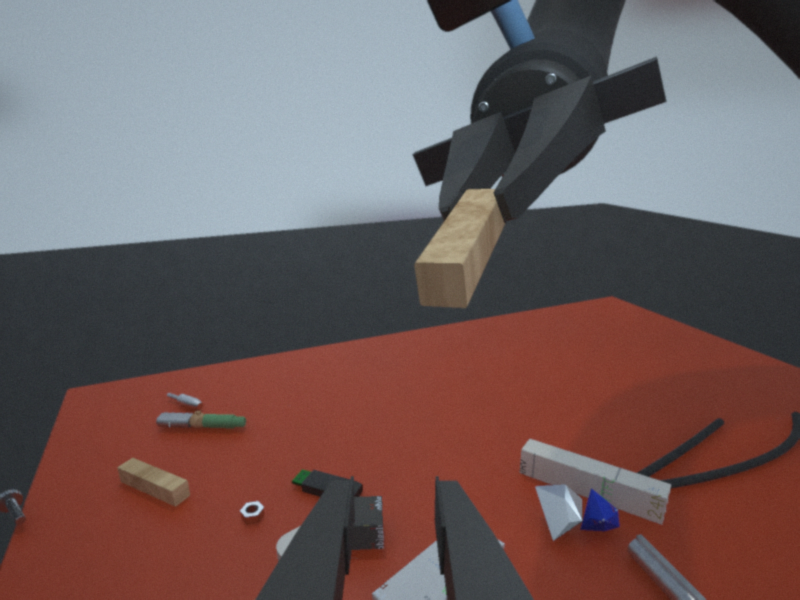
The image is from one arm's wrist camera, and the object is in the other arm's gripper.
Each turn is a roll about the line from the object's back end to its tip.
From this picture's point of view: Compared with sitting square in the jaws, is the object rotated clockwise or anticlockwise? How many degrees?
16° clockwise

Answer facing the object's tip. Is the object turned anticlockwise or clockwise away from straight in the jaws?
Clockwise

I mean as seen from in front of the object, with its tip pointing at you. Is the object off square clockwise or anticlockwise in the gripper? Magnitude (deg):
16° clockwise
